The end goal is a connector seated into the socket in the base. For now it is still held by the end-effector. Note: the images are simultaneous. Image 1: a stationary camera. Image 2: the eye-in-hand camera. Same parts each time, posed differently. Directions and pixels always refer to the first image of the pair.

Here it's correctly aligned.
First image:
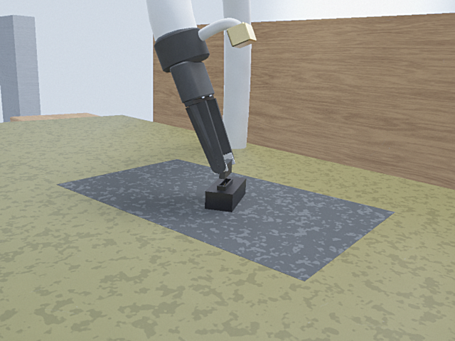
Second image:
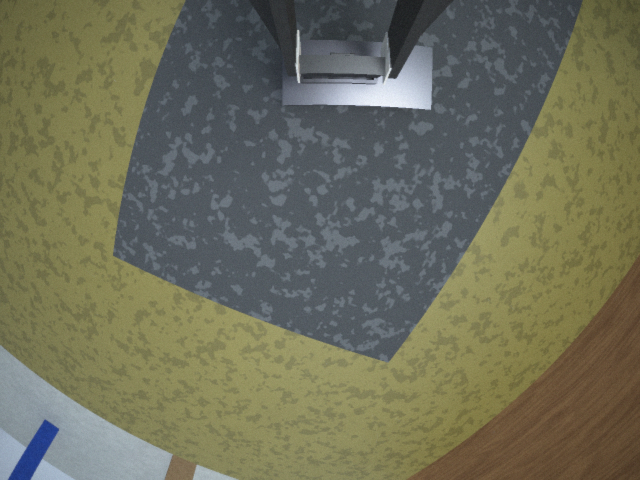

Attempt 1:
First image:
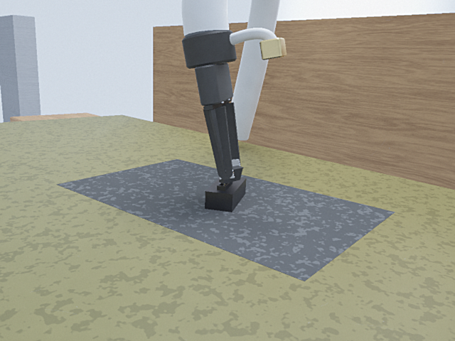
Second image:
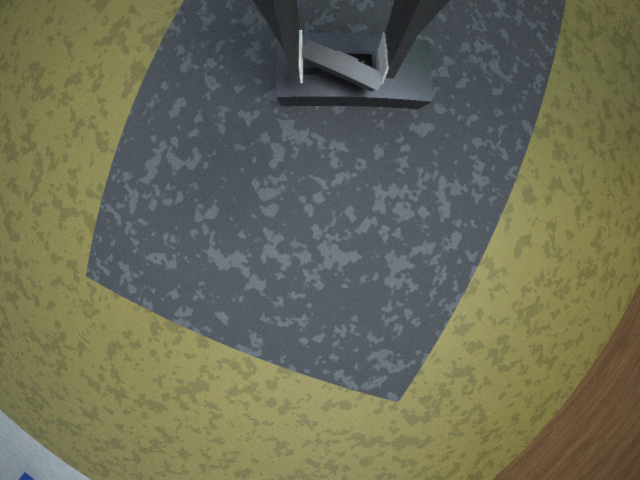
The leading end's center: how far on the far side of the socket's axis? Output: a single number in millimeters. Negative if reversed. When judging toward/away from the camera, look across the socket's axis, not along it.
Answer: 0.6

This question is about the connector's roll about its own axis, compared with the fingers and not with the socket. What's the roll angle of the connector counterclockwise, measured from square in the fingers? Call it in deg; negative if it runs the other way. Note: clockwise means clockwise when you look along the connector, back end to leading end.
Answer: -24.1

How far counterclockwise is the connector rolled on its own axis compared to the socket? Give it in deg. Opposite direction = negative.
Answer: -24.5
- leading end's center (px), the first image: [229, 180]
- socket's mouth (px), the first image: [225, 182]
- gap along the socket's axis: 1.8 mm

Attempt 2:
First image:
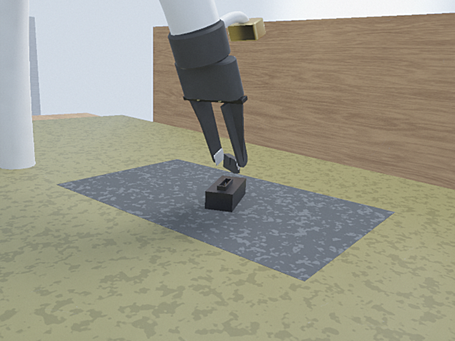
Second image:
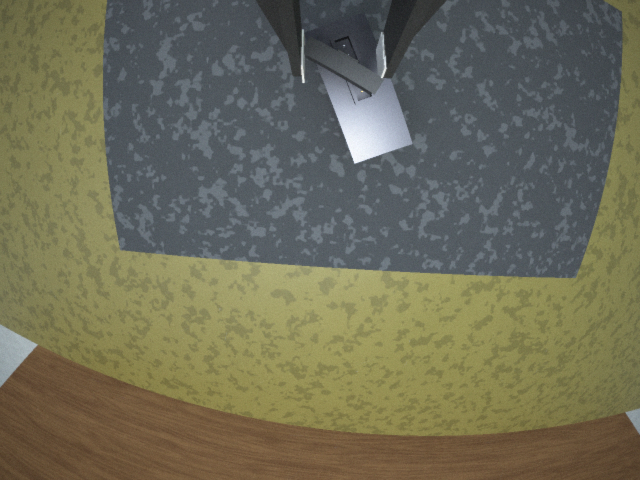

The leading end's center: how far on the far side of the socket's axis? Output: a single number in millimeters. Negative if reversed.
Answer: -1.9

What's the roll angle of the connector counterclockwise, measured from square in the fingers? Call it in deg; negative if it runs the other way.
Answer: -30.5

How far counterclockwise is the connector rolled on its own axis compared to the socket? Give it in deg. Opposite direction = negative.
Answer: 38.4
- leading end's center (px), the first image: [231, 170]
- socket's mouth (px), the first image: [225, 182]
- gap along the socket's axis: 18.4 mm
